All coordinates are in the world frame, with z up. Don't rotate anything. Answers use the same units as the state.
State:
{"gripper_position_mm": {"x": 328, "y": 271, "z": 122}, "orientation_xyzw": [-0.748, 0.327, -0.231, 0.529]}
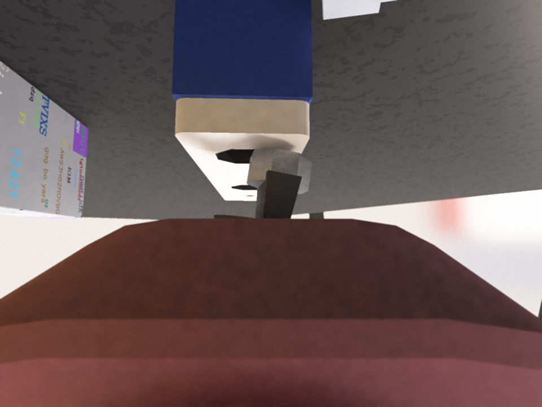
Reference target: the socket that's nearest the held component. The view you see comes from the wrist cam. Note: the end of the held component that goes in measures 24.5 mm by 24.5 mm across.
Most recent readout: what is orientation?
[-0.748, 0.327, -0.231, 0.529]

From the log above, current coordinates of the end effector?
{"x": 328, "y": 271, "z": 122}

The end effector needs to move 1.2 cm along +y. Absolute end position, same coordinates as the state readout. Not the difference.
{"x": 328, "y": 283, "z": 122}
